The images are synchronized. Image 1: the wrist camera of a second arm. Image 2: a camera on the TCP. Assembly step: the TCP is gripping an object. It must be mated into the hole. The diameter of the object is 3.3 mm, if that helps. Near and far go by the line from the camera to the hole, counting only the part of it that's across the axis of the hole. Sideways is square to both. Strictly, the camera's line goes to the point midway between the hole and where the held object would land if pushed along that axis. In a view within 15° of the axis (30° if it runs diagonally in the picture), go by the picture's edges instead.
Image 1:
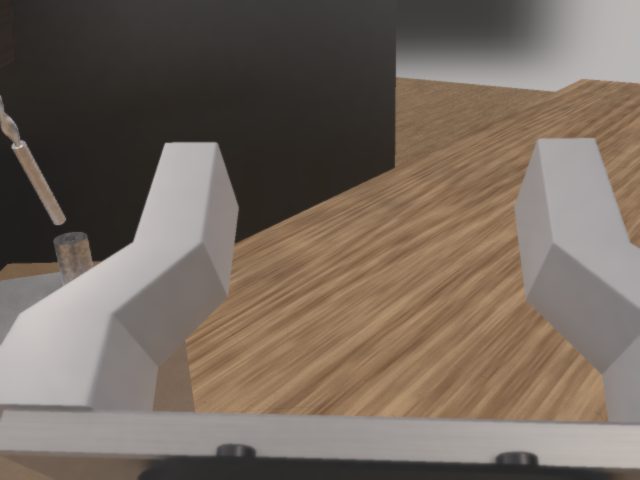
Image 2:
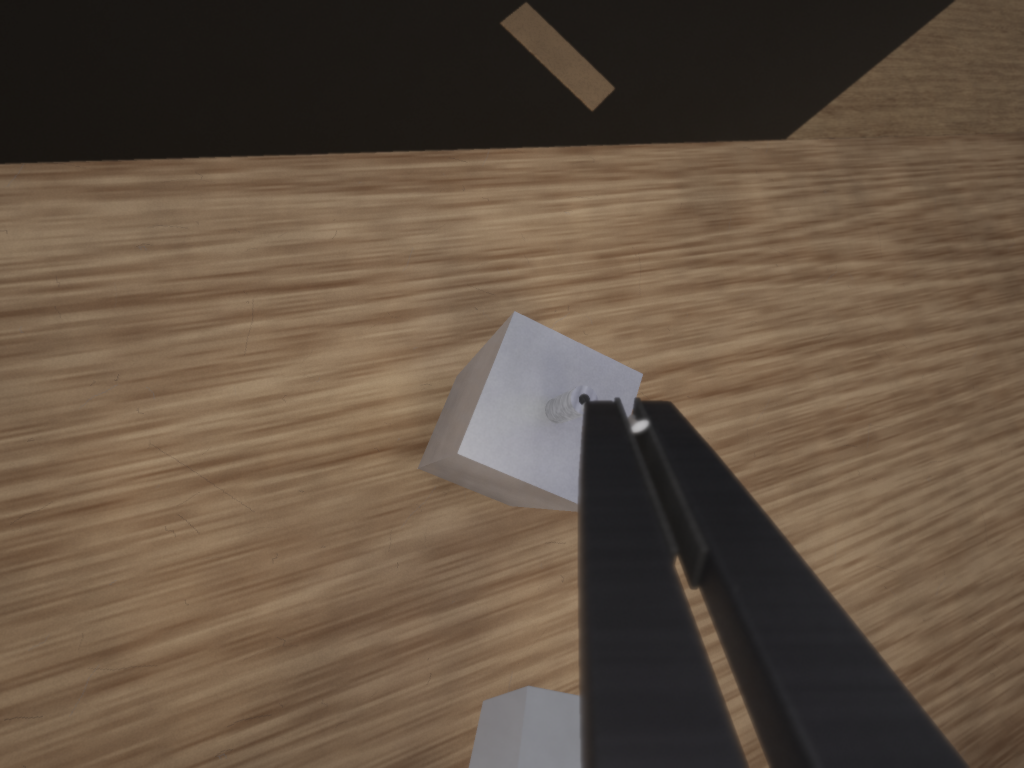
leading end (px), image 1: x=60, y=221
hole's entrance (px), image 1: x=70, y=238
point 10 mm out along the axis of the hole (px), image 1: x=63, y=204
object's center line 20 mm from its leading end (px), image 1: x=27, y=161
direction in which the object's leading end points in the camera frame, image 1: [0.13, 0.71, 0.69]
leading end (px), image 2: x=586, y=408
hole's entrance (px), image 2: x=584, y=399
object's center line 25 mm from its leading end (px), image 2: x=604, y=414
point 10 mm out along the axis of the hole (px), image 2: x=600, y=393
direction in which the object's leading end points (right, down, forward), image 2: [-0.01, -0.01, 1.00]
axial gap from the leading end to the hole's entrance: 7 mm
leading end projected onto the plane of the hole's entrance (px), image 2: x=576, y=411
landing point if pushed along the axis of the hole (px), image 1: x=65, y=244
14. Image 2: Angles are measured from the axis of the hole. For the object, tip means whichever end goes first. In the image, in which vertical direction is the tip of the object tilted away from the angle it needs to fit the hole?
Up
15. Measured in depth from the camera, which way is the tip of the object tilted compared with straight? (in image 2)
Away from the camera
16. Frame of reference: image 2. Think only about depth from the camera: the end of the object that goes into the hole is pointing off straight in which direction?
Away from the camera
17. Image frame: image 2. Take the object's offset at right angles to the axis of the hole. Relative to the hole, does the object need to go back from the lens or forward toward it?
Back from the lens, 4 mm.
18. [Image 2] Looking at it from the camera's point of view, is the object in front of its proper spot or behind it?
front
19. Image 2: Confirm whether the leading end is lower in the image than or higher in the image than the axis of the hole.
lower
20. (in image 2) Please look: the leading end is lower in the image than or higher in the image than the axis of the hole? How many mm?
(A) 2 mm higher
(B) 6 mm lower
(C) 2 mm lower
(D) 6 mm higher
C
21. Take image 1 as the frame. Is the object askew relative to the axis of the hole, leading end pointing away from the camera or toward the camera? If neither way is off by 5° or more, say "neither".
away
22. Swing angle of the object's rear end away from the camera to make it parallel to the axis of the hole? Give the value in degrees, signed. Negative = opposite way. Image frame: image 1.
17
